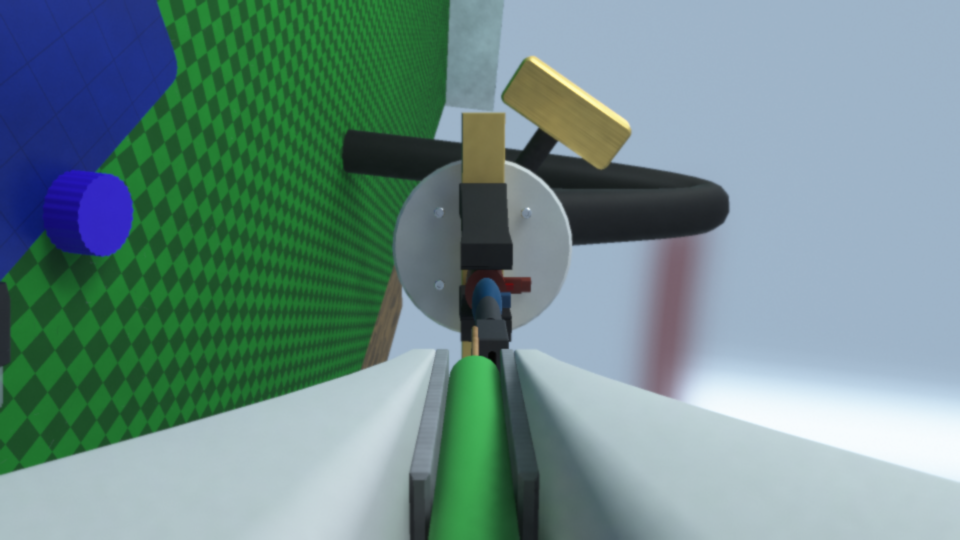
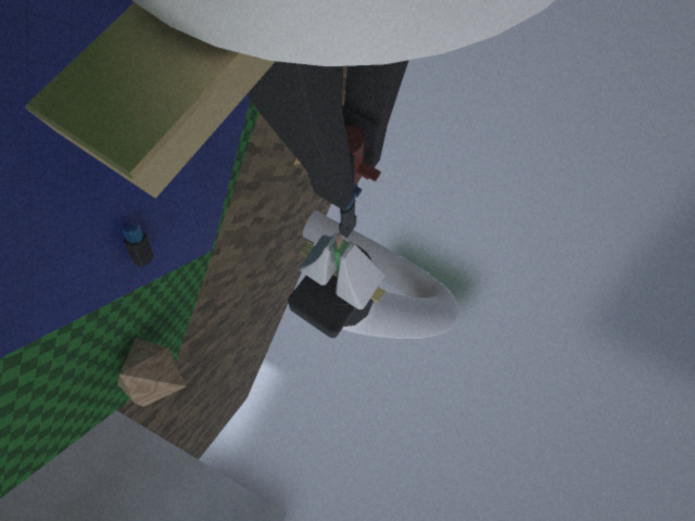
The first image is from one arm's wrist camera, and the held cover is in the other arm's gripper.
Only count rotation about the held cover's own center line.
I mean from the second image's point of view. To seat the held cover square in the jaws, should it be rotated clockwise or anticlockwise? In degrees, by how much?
0.0°
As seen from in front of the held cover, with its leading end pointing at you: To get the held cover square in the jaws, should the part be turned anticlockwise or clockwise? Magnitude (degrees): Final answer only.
0.0°
